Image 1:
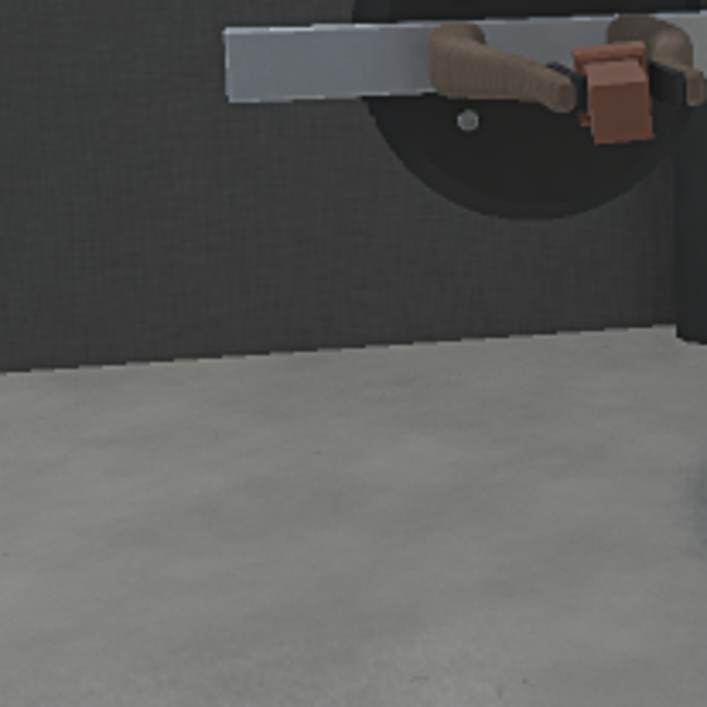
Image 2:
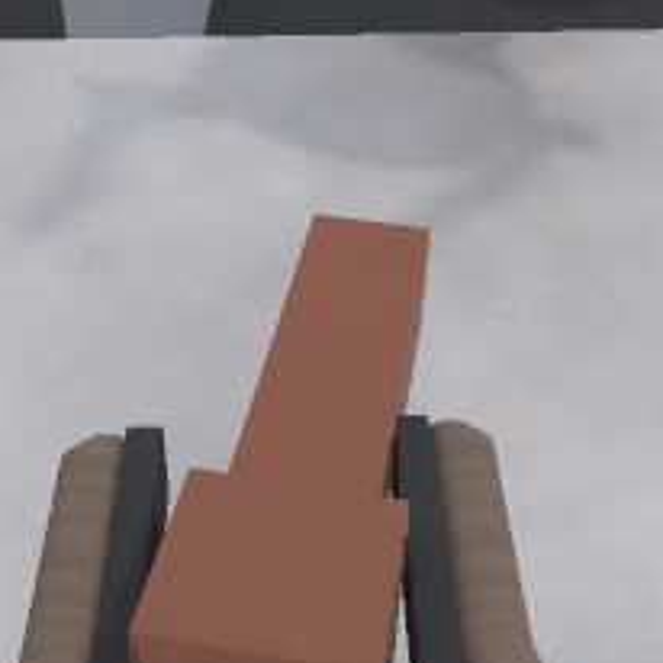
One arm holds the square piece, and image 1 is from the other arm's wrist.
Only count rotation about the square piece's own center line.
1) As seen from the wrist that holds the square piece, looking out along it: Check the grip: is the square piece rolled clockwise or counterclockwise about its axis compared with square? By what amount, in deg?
4° clockwise
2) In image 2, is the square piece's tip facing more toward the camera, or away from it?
Away
